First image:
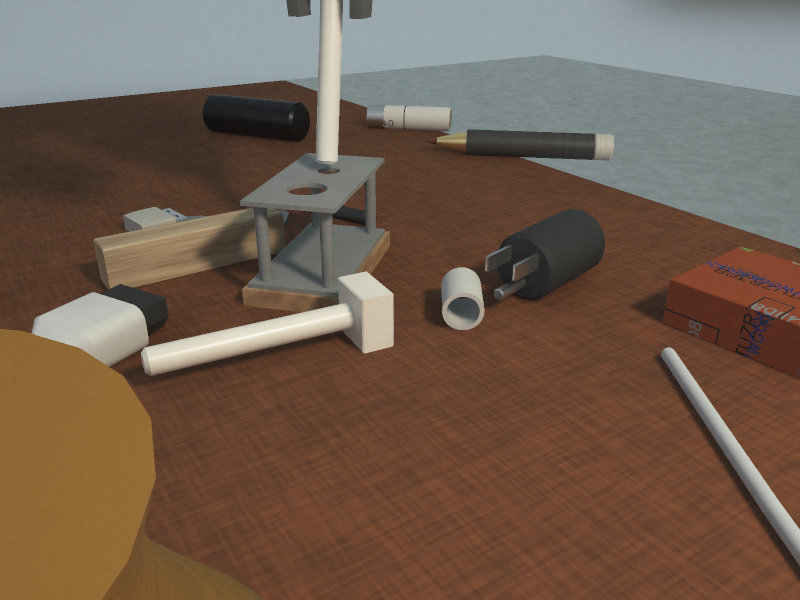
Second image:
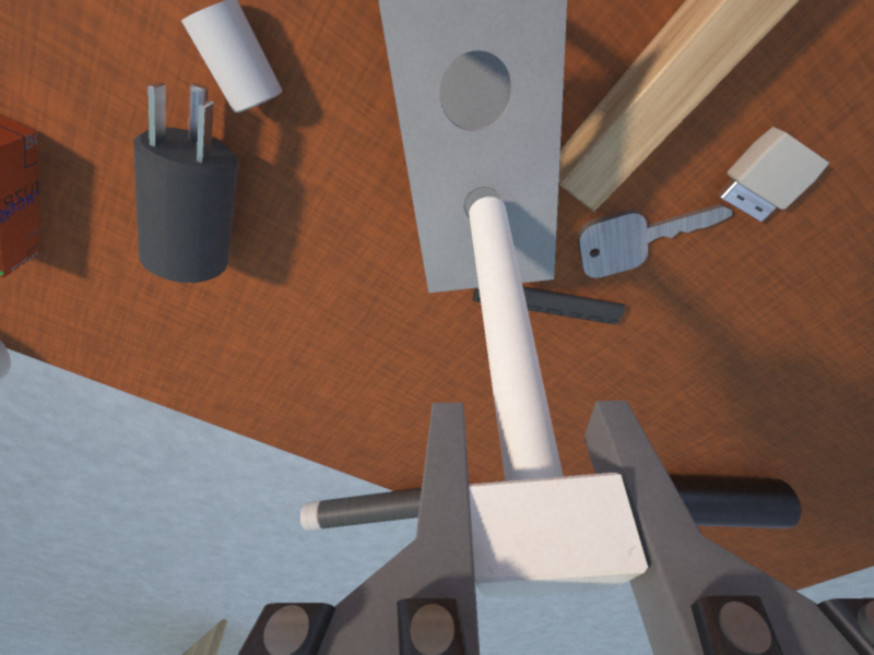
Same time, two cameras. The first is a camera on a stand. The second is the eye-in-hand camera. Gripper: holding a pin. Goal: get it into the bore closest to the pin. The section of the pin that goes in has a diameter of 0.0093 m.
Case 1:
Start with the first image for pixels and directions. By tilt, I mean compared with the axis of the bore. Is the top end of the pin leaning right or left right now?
Right
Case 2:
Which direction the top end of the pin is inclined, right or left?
It is inclined to the right.
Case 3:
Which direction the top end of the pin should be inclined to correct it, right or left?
It should be inclined to the left.
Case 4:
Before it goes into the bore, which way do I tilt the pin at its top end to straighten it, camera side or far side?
Camera side
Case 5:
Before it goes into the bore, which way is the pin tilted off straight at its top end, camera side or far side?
Far side
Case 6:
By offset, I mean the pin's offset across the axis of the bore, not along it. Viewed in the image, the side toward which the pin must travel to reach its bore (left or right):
Right
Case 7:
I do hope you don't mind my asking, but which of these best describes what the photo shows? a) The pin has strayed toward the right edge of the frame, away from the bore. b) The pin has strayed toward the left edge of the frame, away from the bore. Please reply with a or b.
b
